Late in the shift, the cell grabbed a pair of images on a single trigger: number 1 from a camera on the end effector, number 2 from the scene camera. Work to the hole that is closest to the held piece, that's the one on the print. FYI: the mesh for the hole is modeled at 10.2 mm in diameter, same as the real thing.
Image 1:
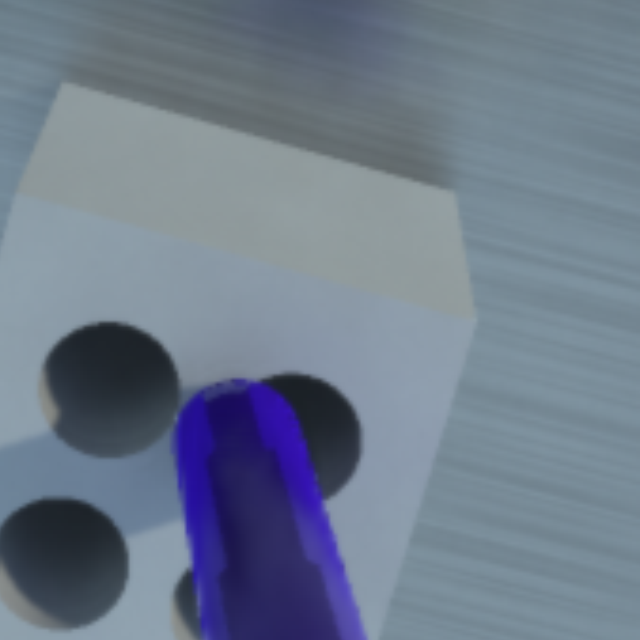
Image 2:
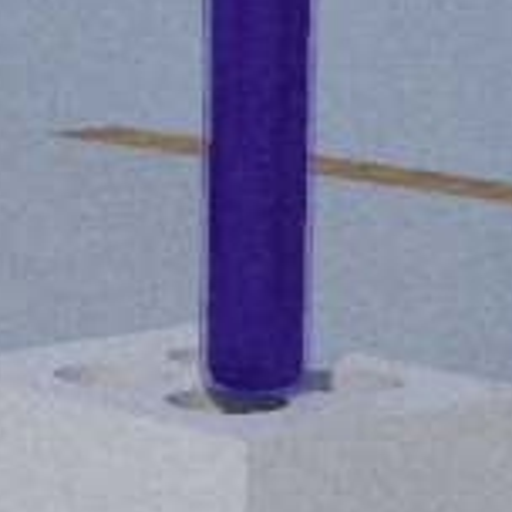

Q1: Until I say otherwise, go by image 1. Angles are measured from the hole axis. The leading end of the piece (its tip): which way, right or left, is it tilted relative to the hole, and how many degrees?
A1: Left, 5°
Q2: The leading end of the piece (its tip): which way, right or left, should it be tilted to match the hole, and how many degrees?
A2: Right, 5°
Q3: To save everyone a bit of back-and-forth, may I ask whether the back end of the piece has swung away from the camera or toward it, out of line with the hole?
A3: Toward
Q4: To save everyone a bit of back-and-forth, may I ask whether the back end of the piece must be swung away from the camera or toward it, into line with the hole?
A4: Away
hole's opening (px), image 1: (291, 441)
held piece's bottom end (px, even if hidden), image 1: (236, 438)
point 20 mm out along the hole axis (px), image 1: (288, 533)
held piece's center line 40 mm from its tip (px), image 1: (279, 619)
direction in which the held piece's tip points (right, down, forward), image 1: [-0.09, -0.17, 0.98]
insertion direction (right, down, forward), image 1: [0.00, -0.20, 0.98]
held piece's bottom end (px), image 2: (254, 387)
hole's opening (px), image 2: (227, 401)
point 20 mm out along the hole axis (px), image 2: (234, 168)
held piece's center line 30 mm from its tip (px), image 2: (259, 44)
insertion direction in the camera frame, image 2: [0.02, 0.98, 0.19]
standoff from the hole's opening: 0.0006 m
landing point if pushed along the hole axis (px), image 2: (254, 393)
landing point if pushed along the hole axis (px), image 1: (236, 436)
